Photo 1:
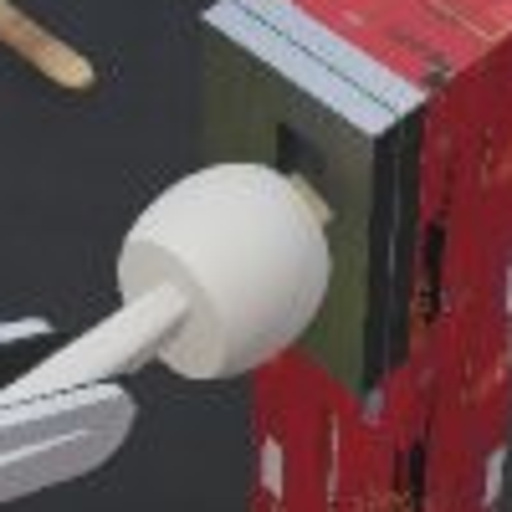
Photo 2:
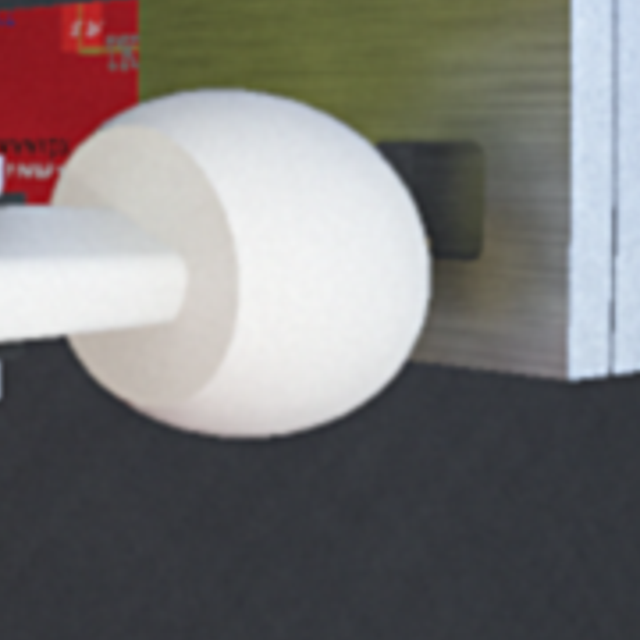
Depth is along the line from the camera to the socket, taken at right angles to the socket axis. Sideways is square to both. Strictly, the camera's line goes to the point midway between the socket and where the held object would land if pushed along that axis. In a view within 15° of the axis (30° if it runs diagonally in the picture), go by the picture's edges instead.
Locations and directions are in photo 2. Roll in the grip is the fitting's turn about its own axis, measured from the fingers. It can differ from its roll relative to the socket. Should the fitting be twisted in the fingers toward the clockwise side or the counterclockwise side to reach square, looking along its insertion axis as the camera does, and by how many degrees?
the counterclockwise side, 22 degrees

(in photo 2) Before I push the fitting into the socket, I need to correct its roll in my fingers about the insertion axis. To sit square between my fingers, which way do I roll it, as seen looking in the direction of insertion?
Counterclockwise

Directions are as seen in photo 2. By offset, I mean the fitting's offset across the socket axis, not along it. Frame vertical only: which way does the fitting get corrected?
Toward the top

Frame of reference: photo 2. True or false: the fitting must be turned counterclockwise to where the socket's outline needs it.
True

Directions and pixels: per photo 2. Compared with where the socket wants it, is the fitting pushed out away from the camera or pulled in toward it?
Pushed out
